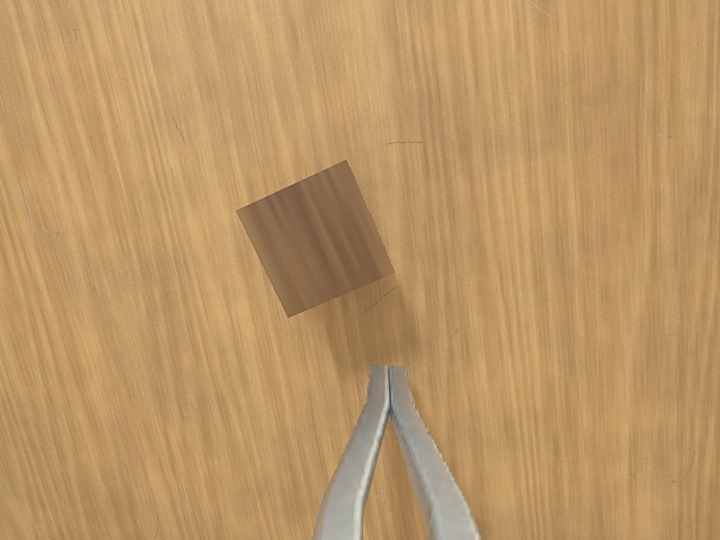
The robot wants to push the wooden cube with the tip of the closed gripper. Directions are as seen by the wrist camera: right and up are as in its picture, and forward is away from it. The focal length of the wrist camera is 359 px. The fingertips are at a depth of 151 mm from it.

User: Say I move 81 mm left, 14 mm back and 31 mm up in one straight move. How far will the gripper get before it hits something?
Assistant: All the way
